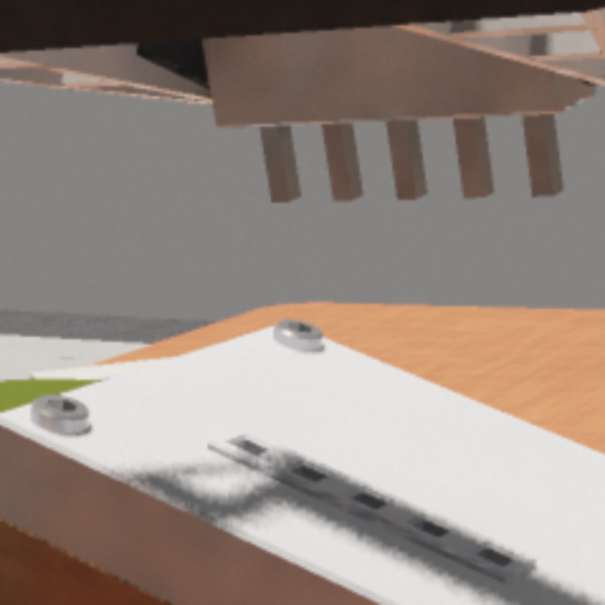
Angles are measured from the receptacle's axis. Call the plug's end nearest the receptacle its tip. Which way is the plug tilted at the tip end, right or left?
Right
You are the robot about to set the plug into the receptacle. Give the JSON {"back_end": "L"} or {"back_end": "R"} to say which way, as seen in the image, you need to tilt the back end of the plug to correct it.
{"back_end": "R"}
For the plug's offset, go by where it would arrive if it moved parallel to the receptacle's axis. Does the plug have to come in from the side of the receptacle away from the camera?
Yes
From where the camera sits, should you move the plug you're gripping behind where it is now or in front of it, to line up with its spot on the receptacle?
In front
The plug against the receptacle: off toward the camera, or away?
away
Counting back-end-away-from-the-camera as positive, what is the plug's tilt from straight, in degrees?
2.6 degrees
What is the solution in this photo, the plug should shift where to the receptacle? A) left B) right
B
